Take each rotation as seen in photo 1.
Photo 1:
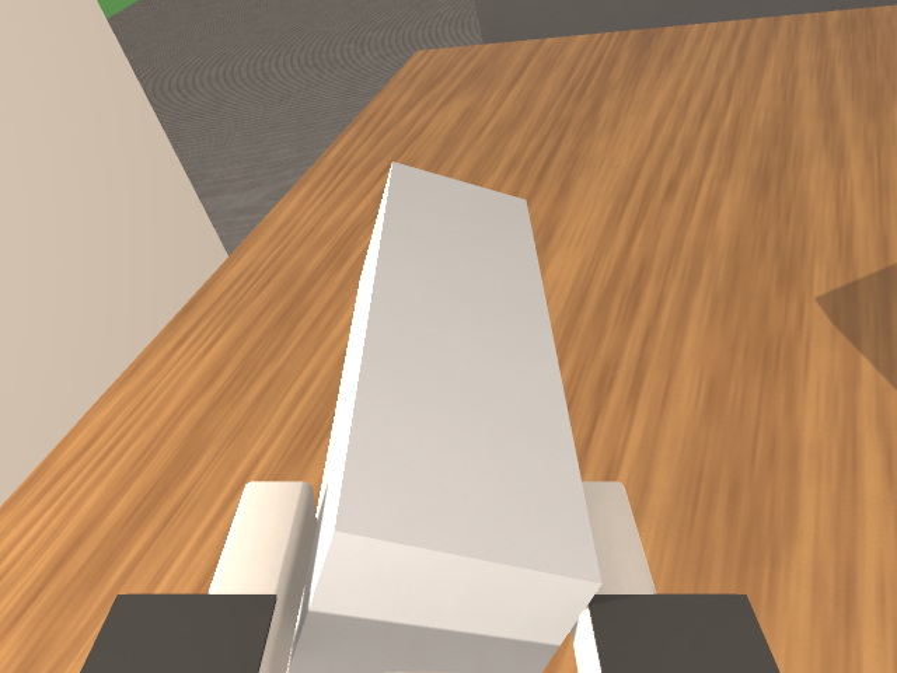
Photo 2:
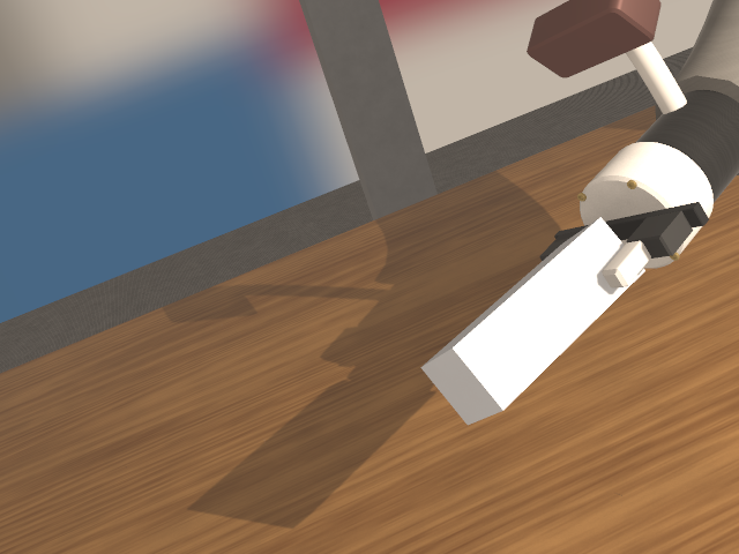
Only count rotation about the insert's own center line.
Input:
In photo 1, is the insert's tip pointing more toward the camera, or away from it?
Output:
away

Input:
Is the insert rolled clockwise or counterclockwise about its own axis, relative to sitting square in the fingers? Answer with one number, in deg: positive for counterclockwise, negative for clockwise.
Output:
-17

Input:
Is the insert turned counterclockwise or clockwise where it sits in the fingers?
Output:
clockwise
